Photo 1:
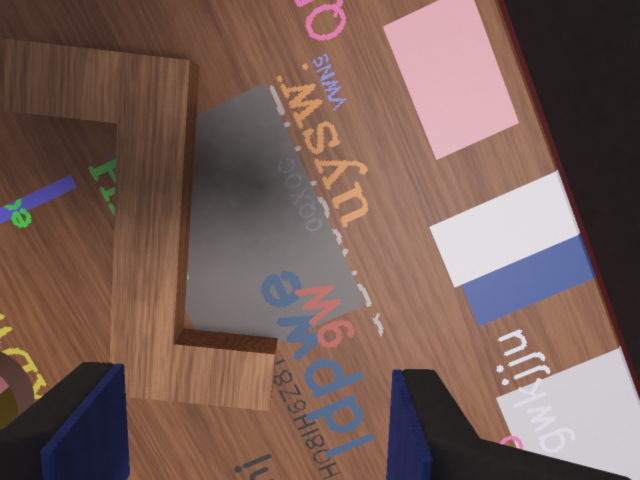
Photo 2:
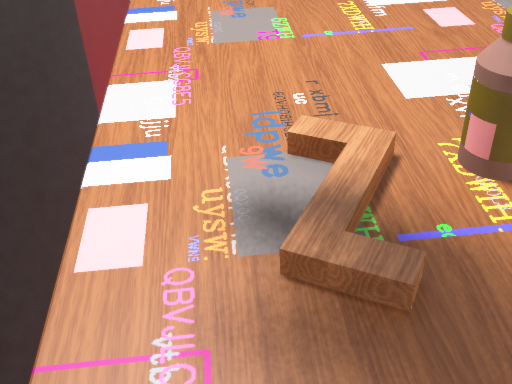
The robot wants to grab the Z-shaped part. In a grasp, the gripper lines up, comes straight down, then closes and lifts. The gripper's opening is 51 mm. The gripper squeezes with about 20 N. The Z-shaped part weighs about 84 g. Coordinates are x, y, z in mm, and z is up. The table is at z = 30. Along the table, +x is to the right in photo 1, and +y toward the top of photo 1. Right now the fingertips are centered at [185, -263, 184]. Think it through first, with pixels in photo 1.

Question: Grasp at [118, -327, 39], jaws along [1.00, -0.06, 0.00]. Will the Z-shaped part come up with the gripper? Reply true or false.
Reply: Open fingertips: [104, 376] and [208, 382]
Their height above the table: 9 mm
Way in: a finger hits the Z-shaped part at [204, 404].
Answer: false
